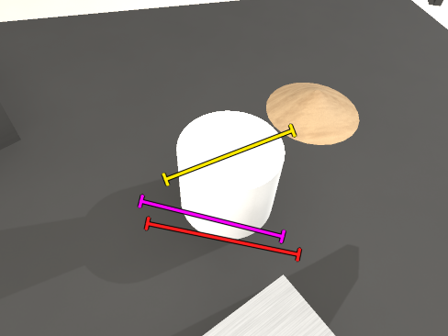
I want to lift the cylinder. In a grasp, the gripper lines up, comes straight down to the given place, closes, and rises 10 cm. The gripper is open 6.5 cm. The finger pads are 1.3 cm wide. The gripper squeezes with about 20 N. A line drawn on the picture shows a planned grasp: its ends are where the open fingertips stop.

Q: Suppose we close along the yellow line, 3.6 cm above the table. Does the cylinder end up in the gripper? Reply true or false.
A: true
